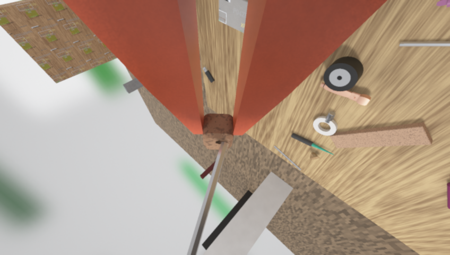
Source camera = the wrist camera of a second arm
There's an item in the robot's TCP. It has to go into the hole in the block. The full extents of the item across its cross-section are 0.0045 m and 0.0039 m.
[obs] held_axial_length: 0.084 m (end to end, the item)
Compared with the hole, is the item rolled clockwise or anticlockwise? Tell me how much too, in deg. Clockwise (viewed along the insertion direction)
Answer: Hard to tell from this view: probably between 42° clockwise and 20° anticlockwise. I'd look again from closer, or from another side.

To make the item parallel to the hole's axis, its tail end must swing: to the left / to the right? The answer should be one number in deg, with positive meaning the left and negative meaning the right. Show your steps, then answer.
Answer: Leading end at (224, 142)
50 mm back along its center line: (197, 236)
If it were straight, that would be at (224, 240)
The difference has a component of 27.3 px to the left
At about 2.12 px/mm, that's 27.3 / 2.12 = 12.9 mm
Its tail end leans asin(12.9 / 50) = 15° that way, so its leading end points to the right
So: -15

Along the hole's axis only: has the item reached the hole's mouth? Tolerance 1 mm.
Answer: yes
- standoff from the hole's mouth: 0.6 mm
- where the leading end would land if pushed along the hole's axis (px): (224, 142)
